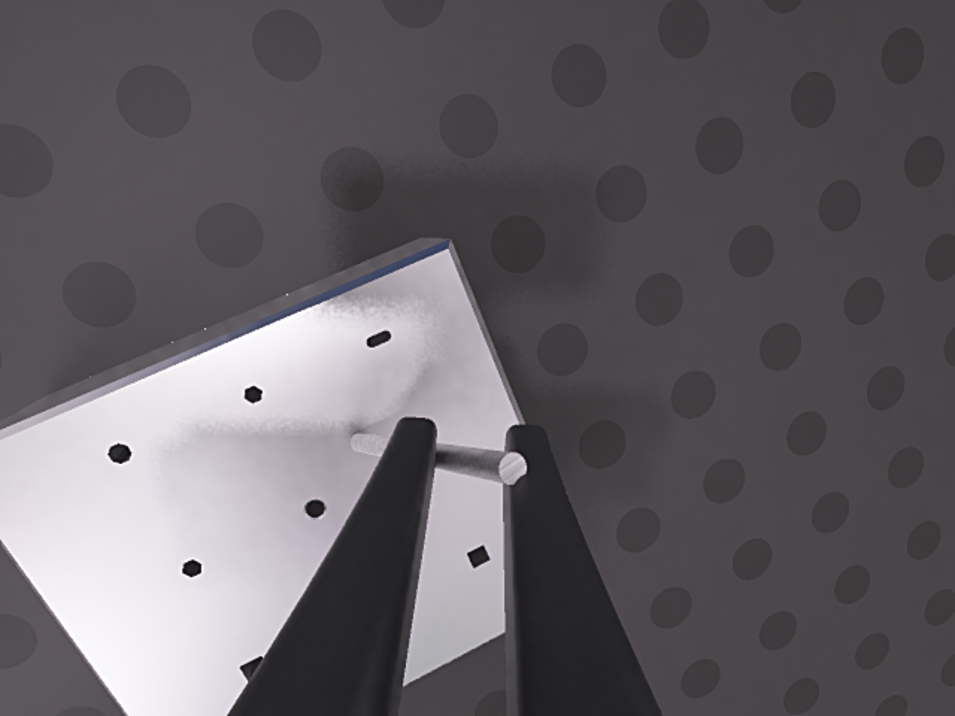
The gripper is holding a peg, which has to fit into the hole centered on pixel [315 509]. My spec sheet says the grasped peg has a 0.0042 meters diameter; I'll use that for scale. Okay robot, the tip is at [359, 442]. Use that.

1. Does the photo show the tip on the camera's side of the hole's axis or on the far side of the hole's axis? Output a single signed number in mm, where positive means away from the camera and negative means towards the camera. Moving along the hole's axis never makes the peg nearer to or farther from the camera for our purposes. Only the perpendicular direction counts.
-17.5
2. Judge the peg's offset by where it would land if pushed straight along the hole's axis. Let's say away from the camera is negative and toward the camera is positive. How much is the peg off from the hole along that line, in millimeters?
+17.5 mm
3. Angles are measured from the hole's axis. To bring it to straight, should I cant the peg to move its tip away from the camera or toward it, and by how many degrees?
Tip toward the camera, 15°
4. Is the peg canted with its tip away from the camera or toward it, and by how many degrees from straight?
Tip away from the camera, 15°
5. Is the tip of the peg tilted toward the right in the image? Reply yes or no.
no
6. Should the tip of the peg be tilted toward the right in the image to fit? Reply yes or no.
yes
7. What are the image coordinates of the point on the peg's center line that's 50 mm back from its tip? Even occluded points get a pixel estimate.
[456, 459]
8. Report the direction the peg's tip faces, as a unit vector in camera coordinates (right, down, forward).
[-0.47, 0.07, 0.88]
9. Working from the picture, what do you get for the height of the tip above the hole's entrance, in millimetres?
4.0 mm
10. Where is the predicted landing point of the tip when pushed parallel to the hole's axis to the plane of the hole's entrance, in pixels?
[358, 436]
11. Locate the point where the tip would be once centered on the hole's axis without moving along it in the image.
[314, 517]
